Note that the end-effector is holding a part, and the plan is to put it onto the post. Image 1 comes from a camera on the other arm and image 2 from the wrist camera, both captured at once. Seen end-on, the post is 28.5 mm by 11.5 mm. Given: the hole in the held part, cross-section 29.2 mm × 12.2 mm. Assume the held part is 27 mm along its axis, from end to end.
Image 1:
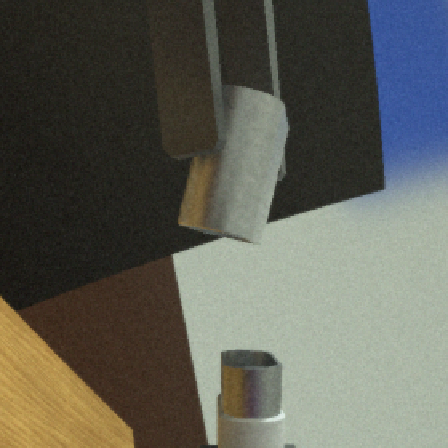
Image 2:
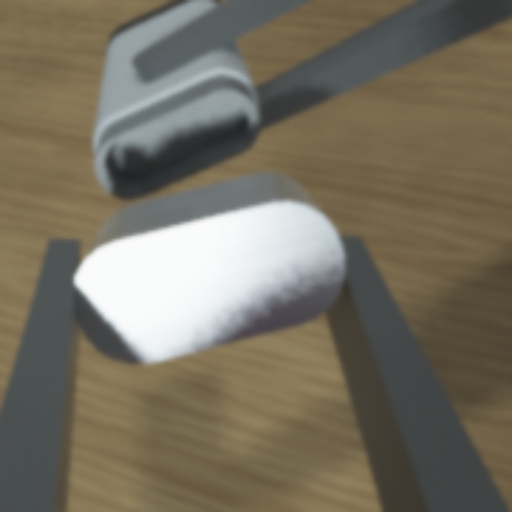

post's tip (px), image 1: (249, 358)
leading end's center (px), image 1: (222, 235)
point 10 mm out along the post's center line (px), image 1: (249, 310)
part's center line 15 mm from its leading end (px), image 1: (238, 165)
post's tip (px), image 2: (177, 146)
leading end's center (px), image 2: (205, 238)
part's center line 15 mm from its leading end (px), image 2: (207, 261)
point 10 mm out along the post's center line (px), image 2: (179, 167)
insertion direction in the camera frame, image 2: [0.02, -0.32, 0.95]
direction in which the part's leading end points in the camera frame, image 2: [0.07, -0.10, 0.99]
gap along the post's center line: 25.7 mm
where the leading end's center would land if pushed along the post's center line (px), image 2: (197, 174)
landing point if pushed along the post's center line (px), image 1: (222, 358)

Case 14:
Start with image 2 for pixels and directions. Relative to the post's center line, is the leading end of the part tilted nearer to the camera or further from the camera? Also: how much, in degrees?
13° further

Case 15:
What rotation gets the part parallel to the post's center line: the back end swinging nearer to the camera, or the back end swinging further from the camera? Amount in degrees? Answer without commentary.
13° further

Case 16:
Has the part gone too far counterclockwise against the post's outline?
No

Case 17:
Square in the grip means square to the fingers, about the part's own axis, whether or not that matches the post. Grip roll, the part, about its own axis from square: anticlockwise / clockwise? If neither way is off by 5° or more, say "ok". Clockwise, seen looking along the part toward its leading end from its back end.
anticlockwise

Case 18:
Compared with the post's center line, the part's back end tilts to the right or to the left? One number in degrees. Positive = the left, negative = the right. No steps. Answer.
1

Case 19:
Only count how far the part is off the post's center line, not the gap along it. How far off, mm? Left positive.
-2.7 mm

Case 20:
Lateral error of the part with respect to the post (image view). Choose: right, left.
Right

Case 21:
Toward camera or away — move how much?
5.2 mm toward the camera.

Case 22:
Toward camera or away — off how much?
5.2 mm away from the camera.

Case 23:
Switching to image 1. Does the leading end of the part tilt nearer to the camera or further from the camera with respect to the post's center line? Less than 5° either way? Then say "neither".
neither
